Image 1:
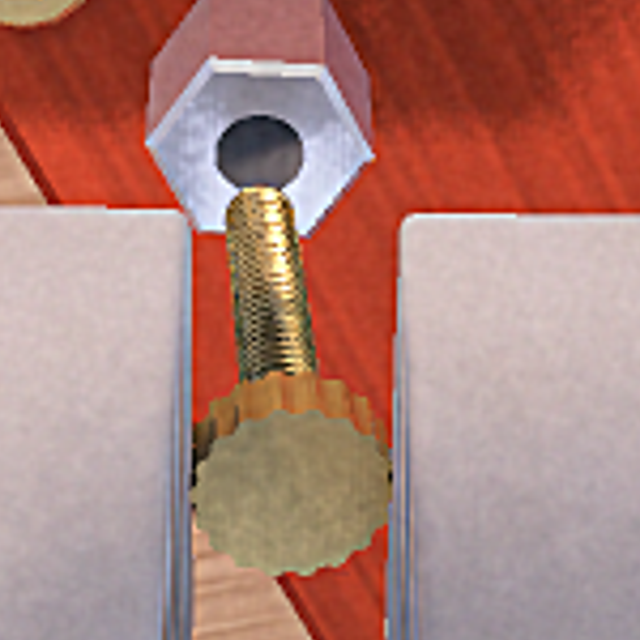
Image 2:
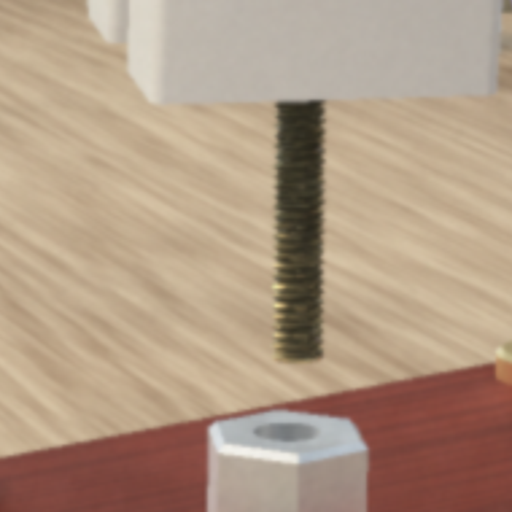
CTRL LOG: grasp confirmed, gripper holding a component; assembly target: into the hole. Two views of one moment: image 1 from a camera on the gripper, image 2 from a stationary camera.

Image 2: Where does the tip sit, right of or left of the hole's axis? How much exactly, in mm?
0.5 mm right

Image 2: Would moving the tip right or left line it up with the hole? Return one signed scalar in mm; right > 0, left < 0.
-0.5

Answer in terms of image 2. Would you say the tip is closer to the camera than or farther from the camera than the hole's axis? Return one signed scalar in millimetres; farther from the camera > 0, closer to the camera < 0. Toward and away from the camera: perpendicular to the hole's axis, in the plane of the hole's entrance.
0.1

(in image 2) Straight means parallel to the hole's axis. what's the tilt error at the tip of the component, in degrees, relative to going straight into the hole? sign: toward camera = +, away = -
+4°
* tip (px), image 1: (259, 215)
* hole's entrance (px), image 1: (259, 154)
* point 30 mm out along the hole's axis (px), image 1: (257, 598)
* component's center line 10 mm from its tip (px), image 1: (275, 348)
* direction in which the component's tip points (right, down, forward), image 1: [-0.09, -0.49, 0.87]
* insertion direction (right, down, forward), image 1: [-0.03, -0.48, 0.87]
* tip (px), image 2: (297, 359)
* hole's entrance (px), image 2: (287, 431)
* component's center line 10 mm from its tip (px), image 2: (299, 182)
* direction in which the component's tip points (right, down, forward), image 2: [0.01, 0.97, 0.24]
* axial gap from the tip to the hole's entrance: 4.3 mm
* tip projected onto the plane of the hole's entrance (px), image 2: (296, 431)
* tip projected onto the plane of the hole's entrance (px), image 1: (259, 165)
